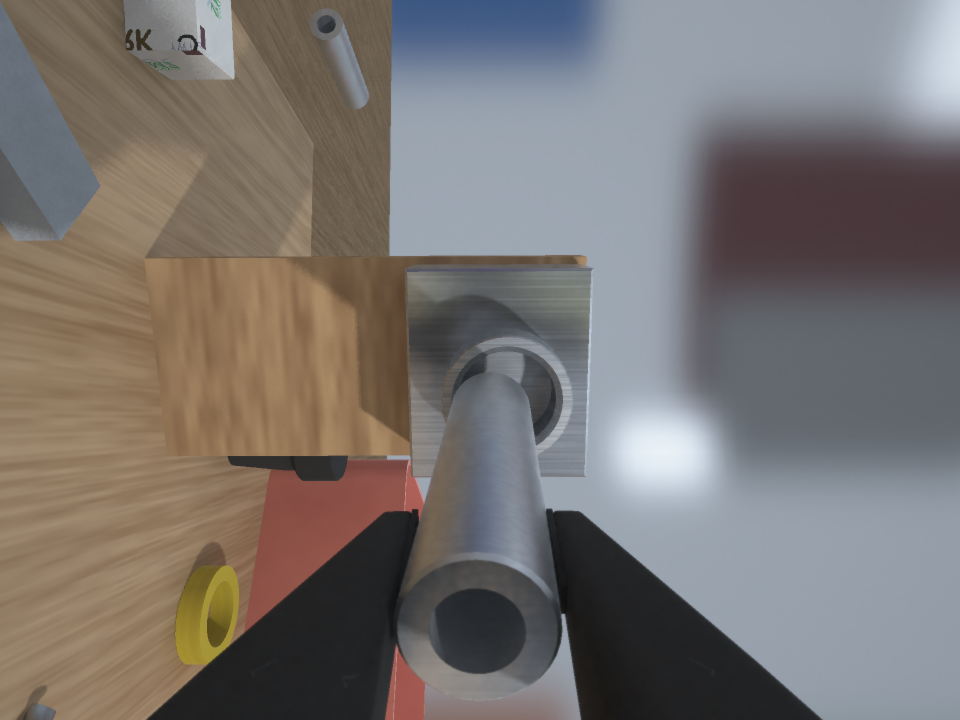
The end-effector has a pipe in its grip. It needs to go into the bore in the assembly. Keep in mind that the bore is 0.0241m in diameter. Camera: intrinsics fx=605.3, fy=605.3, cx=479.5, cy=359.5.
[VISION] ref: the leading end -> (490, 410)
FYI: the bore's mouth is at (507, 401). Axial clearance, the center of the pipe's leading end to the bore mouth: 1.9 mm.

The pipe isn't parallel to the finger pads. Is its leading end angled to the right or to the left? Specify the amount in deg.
2 deg right
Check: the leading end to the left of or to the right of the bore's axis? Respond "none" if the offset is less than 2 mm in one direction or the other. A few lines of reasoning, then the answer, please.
Leading end at (490, 410), bore at (507, 401)
Gap along the axis ≈ 1.9 mm
Pushed straight in, it lands at (490, 408)
Its miss has a component of 17.3 px to the left
Scale that way ≈ 4.11 px/mm
Offset = 17.3 / 4.11 = 4.2 mm
=> Left
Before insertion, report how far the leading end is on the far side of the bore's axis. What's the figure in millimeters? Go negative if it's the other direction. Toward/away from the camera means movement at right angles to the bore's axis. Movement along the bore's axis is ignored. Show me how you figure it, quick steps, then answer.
Leading end at (490, 410), bore at (507, 401)
Gap along the axis ≈ 1.9 mm
Pushed straight in, it lands at (490, 408)
Its miss has a component of 5.3 px further from the camera
Scale that way ≈ 3.96 px/mm
Offset = 5.3 / 3.96 = 1.3 mm
=> 1.3
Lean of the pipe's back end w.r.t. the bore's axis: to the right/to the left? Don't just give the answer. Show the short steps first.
Leading end at (490, 410)
50 mm back along its center line: (484, 505)
If it were straight, that would be at (495, 500)
The difference has a component of 11.2 px to the left
At about 6.25 px/mm, that's 11.2 / 6.25 = 1.8 mm
Its back end leans asin(1.8 / 50) = 2° that way, so its leading end points to the right
=> Left
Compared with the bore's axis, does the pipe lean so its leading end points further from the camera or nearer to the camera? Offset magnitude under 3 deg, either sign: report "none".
none
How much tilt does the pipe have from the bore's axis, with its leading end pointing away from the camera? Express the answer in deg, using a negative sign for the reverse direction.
-1
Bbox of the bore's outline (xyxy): [458, 352, 556, 447]
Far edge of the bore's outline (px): (511, 447)
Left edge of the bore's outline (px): (458, 406)
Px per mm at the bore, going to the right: 4.1
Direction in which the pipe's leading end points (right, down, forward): [0.04, -0.22, 0.97]
